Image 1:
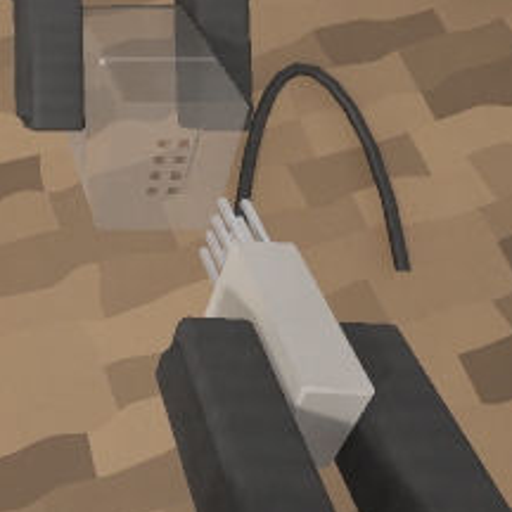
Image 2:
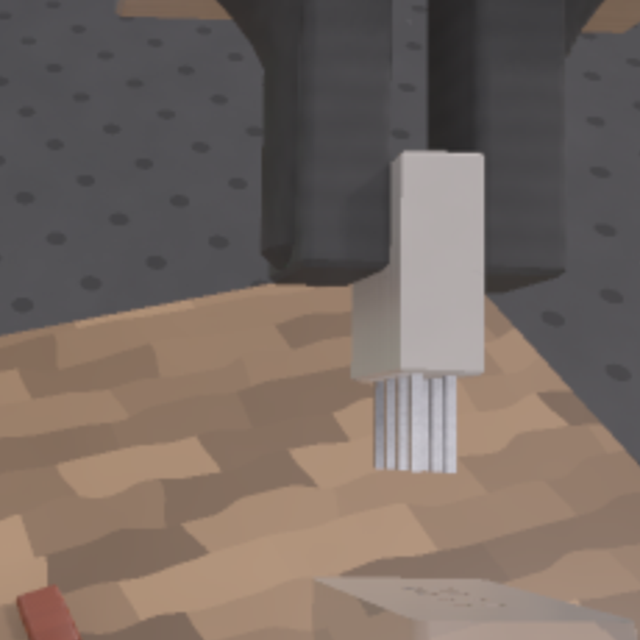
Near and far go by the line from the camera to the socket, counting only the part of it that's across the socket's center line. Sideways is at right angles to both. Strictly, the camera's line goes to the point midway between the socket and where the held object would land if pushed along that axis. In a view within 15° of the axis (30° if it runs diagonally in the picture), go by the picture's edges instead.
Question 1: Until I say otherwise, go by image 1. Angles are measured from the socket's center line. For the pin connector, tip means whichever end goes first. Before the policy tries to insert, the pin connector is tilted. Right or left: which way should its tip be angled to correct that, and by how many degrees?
Left, 2 degrees

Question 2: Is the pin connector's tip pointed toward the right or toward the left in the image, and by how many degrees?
Toward the right, 2°

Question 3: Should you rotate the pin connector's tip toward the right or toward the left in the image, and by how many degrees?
Toward the left, 2°

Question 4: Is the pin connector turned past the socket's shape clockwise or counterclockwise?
clockwise

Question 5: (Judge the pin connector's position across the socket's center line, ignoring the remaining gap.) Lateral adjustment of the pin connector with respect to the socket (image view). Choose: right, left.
Left

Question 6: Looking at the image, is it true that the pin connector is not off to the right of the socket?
No
